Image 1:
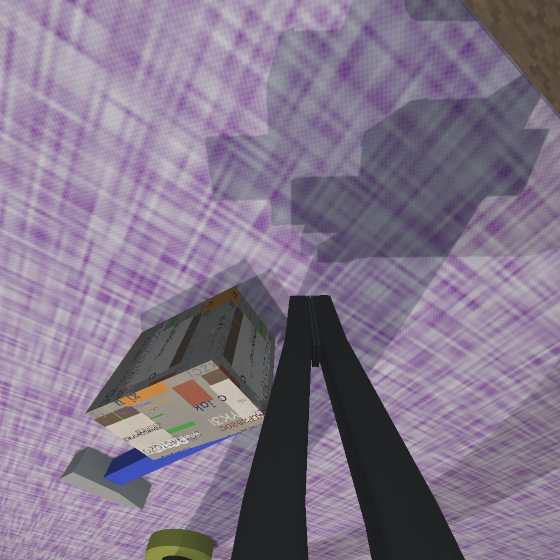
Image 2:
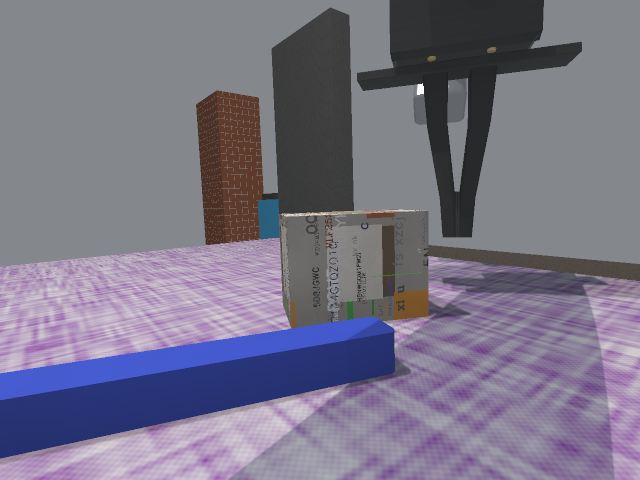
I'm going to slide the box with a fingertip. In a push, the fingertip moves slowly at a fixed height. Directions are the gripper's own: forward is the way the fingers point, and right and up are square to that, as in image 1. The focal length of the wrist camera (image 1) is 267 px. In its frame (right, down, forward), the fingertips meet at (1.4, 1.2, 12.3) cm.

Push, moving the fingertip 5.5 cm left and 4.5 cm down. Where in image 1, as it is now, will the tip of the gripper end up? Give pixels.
(206, 373)

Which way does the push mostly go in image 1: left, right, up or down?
left

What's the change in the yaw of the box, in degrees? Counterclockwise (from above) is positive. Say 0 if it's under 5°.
0
